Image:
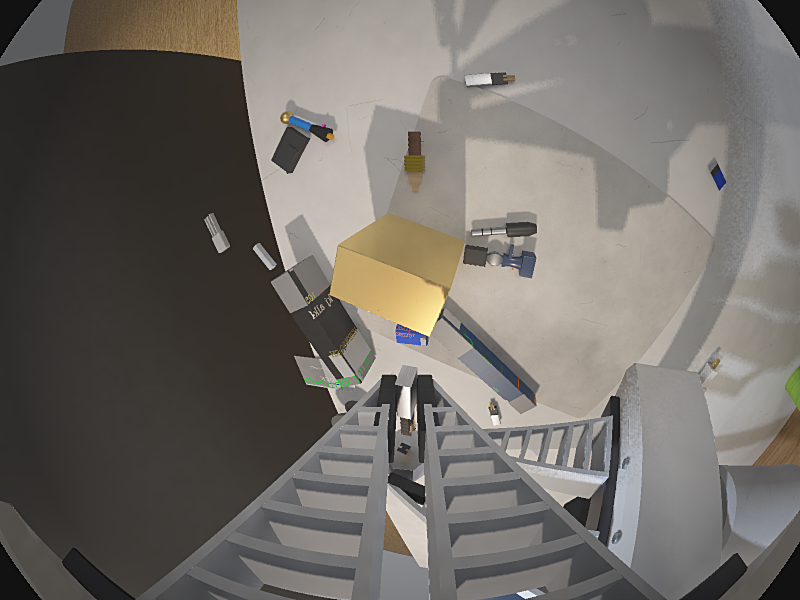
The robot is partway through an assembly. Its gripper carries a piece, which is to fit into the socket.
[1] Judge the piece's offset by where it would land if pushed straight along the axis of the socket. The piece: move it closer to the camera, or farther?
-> Closer
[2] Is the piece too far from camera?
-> Yes
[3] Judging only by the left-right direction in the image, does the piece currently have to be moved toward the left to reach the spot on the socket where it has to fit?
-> Yes
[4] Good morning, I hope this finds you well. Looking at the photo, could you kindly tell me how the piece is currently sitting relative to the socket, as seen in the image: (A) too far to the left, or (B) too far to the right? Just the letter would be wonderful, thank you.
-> B
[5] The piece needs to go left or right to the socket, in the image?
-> Left
